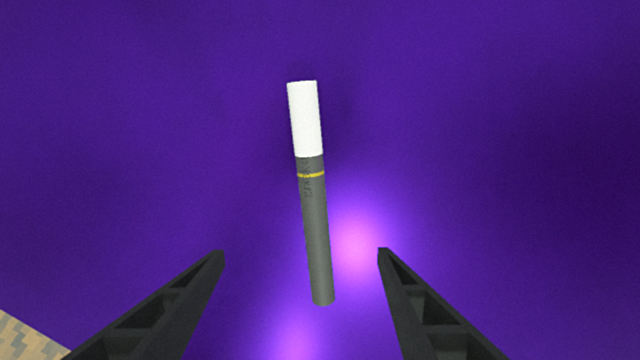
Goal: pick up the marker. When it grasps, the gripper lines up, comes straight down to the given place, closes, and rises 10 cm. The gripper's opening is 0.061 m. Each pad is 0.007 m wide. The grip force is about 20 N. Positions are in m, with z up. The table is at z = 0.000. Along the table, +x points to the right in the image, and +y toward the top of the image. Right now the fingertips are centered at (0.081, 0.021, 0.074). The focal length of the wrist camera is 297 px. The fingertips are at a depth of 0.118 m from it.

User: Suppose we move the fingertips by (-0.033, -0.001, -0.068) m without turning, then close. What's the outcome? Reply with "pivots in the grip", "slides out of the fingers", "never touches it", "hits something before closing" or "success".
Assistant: hits something before closing

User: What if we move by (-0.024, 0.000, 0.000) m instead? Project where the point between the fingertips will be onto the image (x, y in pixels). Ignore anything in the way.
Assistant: (241, 256)

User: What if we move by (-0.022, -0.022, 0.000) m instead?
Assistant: (249, 302)

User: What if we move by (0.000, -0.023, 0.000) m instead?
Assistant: (301, 304)

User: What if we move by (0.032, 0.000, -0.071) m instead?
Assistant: (359, 197)

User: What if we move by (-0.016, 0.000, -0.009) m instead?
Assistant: (263, 245)

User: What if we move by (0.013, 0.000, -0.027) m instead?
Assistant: (332, 227)

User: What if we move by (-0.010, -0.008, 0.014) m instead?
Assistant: (270, 295)

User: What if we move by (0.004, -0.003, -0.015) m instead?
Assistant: (311, 244)
